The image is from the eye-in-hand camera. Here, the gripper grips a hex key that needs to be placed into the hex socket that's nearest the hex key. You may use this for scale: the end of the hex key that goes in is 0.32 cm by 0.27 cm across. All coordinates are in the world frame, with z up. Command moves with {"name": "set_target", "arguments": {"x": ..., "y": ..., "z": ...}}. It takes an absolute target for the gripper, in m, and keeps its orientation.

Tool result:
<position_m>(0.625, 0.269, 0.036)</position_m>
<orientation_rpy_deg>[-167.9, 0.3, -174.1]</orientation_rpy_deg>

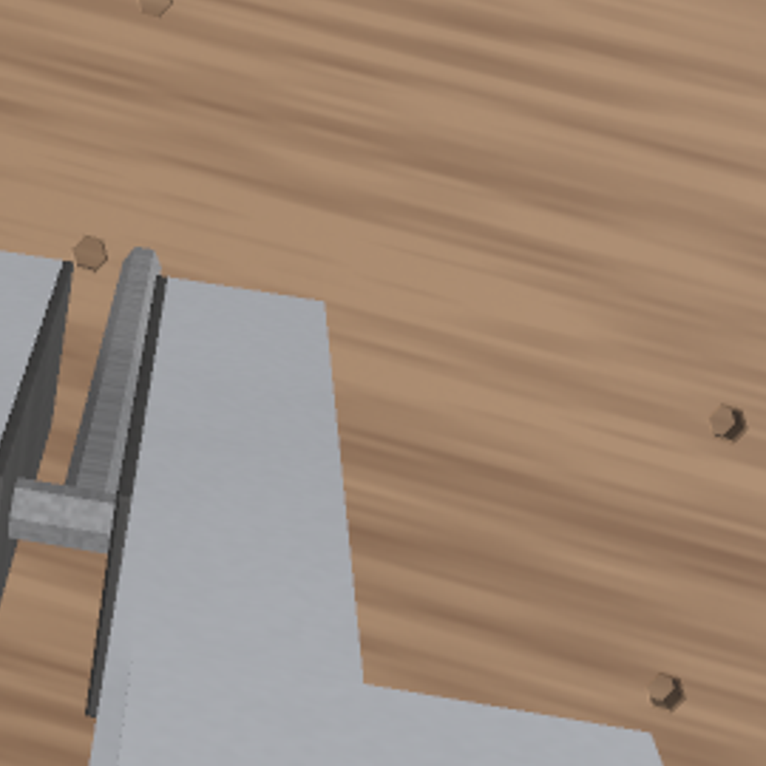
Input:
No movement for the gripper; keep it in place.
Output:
{"name": "set_target", "arguments": {"x": 0.625, "y": 0.269, "z": 0.036}}
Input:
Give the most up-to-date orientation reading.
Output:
[-167.9, 0.3, -174.1]
